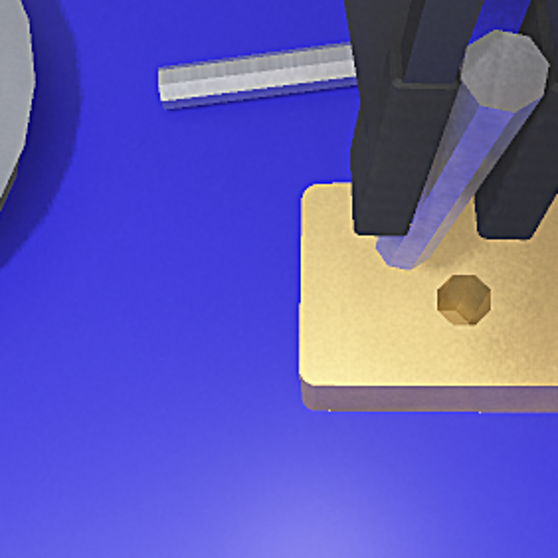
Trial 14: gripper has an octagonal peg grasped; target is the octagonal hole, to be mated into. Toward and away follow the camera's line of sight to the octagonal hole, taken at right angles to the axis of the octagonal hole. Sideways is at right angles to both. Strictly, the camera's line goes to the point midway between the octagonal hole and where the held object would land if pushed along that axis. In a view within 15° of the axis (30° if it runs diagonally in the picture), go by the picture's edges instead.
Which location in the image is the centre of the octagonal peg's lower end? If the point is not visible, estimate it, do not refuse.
(404, 242)
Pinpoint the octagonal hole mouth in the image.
(463, 300)
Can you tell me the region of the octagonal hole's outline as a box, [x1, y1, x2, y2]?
[437, 274, 491, 325]
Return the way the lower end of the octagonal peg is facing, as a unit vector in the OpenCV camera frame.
[0.00, 0.13, 0.99]
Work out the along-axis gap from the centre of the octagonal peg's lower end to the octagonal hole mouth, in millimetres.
26.8
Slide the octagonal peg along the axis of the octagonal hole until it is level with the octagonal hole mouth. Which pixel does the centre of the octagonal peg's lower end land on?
(388, 300)
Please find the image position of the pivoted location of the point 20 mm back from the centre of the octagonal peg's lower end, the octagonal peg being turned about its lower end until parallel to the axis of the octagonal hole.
(420, 180)
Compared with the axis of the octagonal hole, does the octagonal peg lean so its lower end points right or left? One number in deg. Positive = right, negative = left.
-6.3
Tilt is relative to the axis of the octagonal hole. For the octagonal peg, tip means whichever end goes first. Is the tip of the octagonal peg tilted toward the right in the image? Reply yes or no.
no
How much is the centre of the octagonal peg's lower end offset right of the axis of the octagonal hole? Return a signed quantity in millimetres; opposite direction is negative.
-12.2
